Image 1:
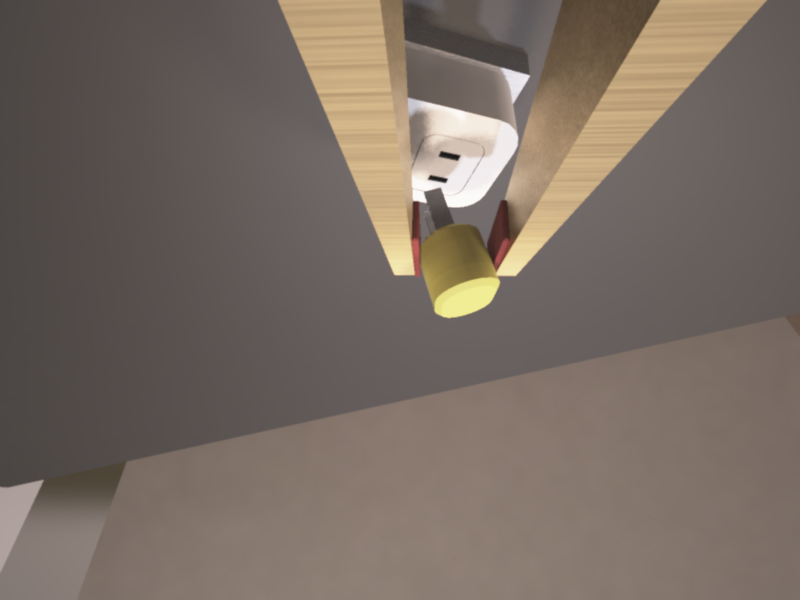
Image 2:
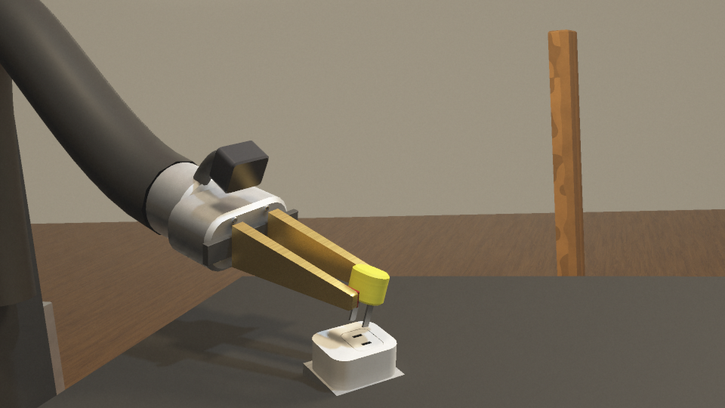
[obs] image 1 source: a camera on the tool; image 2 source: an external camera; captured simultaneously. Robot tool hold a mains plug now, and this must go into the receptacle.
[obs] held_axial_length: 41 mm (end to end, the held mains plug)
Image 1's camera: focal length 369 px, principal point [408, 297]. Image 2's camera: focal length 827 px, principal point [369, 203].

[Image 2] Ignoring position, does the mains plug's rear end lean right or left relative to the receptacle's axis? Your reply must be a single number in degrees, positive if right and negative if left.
12
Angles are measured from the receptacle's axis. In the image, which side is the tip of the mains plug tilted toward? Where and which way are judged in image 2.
Left
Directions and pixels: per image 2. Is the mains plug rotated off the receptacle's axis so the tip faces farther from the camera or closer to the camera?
closer
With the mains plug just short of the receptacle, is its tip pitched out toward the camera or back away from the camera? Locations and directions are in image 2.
Out toward the camera
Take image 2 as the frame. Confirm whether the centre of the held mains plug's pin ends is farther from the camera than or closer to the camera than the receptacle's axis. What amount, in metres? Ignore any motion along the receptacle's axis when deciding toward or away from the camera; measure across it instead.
closer, 0.0038 m
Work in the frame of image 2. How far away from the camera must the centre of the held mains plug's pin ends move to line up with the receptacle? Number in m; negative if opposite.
0.0038
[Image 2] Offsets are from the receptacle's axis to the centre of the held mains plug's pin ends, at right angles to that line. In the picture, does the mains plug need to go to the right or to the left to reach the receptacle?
It needs to go to the right.
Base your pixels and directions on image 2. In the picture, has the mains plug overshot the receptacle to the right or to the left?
It has overshot to the left.
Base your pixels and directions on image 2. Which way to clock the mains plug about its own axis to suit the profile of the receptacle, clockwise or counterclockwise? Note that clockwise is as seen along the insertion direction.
clockwise
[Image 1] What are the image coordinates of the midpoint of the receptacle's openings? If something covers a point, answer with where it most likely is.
[443, 168]
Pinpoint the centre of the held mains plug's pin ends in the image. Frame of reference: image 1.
[431, 200]
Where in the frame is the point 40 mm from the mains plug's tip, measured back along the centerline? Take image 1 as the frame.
[466, 299]
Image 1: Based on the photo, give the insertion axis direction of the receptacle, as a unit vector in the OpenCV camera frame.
[0.01, -0.92, 0.40]
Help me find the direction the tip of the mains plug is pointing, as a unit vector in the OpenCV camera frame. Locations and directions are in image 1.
[-0.26, -0.90, 0.35]
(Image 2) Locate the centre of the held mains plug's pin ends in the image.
[358, 323]
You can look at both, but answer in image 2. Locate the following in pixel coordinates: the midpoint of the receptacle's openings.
[361, 339]
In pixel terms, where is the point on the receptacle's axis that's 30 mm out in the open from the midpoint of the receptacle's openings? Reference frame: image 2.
[363, 302]
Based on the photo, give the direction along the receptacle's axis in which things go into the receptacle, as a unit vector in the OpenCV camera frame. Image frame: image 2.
[-0.03, 0.94, 0.34]
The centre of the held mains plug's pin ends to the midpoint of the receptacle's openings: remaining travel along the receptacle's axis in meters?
0.0150 m
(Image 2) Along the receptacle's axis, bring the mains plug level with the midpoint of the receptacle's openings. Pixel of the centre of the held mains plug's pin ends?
[357, 342]
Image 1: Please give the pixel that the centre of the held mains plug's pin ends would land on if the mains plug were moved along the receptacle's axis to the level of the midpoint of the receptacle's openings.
[430, 168]
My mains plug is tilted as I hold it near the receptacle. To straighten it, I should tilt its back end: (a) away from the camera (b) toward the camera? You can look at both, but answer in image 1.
b
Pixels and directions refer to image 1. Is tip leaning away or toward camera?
toward
